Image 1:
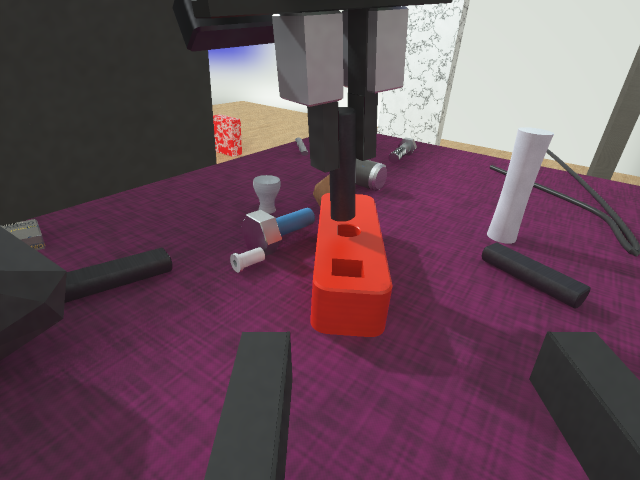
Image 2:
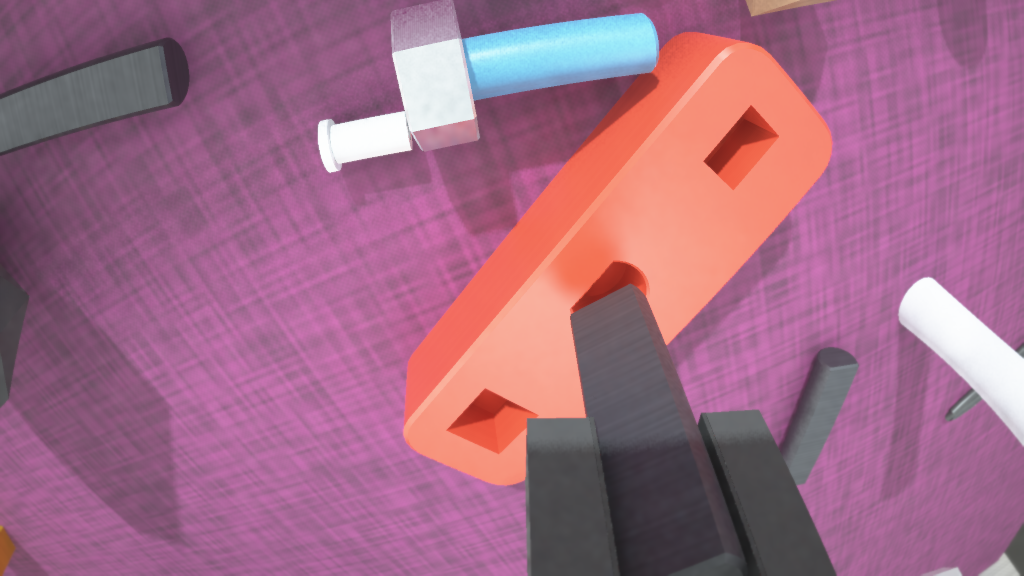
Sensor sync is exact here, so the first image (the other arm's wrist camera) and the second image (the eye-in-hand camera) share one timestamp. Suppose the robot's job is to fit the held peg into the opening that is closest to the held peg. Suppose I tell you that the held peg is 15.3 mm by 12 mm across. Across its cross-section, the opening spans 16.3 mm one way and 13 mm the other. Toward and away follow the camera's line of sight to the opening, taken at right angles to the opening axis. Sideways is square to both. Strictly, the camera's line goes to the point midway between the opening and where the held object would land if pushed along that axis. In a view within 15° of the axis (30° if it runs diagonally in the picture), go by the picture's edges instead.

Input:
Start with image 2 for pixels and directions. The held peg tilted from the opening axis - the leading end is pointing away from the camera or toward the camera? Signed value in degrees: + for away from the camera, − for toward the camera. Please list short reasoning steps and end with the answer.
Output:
Leading end at (609, 314)
50 mm back along its center line: (668, 534)
If it were straight, that would be at (710, 531)
The difference has a component of 12.7 px toward the camera
At about 3.93 px/mm, that's 12.7 / 3.93 = 3.2 mm
Its back end leans asin(3.2 / 50) = 4° that way, so its leading end points away from the camera
=> 4

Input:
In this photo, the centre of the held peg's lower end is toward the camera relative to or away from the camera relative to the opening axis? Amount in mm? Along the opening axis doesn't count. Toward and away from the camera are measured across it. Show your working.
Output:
Image 2: leading end at (609, 314), opening at (610, 298)
Image 1: leading end at (342, 215), opening at (346, 229)
Let g be the gap along the axis, d the offset away from image 2's camera, and s the offset to the right in image 2
s ≈ -1.4 mm
In image 2 it looks 2.6 mm out along the axis: 0.57 g + 0.82 d + 0.01 s = 2.6
In image 1 it looks 7.8 mm out along the axis: 0.89 g - 0.16 d + 0.42 s = 7.8
Solving: g = 8.9 mm, d = -3.0 mm
=> toward, 3.0 mm

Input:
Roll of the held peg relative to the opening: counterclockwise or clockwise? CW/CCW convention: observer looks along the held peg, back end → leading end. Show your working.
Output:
Across its leading end, its midline runs from (578, 330) to (642, 297)
Matched to the opening, that would run from (585, 338) to (634, 289)
So it's rolled about 21° clockwise
=> clockwise

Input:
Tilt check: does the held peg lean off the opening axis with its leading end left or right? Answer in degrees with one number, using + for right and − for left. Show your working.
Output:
Leading end at (609, 314)
50 mm back along its center line: (668, 534)
If it were straight, that would be at (710, 531)
The difference has a component of 39.1 px left
At about 8.34 px/mm, that's 39.1 / 8.34 = 4.7 mm
Its back end leans asin(4.7 / 50) = 5° that way, so its leading end points right
=> 5
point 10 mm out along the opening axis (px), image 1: (348, 214)
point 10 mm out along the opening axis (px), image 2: (623, 325)
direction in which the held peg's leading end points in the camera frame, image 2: [0.00, -0.48, 0.88]
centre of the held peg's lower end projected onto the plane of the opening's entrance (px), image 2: (598, 290)
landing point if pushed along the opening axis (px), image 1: (340, 229)
